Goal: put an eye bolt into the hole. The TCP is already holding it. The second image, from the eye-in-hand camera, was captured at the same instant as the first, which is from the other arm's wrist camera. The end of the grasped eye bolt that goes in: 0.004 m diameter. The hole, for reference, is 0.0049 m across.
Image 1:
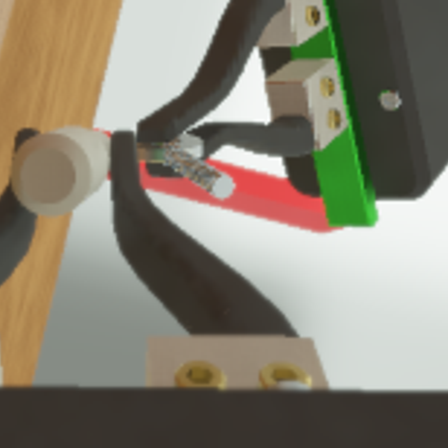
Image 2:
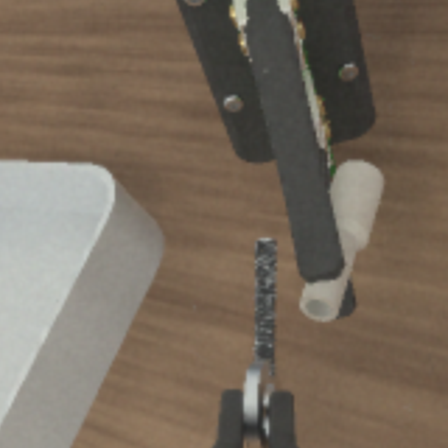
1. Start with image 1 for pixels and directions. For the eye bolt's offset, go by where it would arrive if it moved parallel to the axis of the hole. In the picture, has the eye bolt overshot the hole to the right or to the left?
It has overshot to the right.
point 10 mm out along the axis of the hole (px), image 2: [305, 350]
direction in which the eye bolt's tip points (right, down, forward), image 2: [0.02, -0.97, 0.26]
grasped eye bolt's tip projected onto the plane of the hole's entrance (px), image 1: [222, 189]

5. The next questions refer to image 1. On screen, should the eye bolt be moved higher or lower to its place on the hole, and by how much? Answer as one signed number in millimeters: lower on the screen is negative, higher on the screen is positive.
+5.5 mm

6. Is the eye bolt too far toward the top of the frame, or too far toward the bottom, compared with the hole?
Too far toward the bottom
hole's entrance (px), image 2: [318, 308]

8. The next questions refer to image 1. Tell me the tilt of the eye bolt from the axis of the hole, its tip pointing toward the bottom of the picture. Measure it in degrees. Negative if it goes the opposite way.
9
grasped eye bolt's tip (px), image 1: [223, 187]
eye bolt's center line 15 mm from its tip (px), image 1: [186, 164]
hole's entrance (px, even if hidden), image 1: [92, 152]
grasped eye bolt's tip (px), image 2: [266, 241]
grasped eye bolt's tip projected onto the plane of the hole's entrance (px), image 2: [271, 227]
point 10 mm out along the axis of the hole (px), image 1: [101, 148]
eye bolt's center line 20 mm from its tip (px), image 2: [264, 356]

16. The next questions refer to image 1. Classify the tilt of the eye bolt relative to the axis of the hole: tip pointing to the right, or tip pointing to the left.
right

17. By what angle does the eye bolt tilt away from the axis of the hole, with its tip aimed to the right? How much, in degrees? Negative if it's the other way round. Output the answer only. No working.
26

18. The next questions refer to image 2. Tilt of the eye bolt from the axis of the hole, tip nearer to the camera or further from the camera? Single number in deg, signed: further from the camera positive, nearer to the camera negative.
-21

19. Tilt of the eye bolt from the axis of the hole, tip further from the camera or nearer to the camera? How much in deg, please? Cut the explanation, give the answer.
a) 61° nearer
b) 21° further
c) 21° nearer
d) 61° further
c

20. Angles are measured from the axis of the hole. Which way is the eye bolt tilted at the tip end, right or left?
Left

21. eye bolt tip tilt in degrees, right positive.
-18

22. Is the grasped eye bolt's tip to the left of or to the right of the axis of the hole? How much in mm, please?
12.7 mm left

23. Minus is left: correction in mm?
12.7 mm
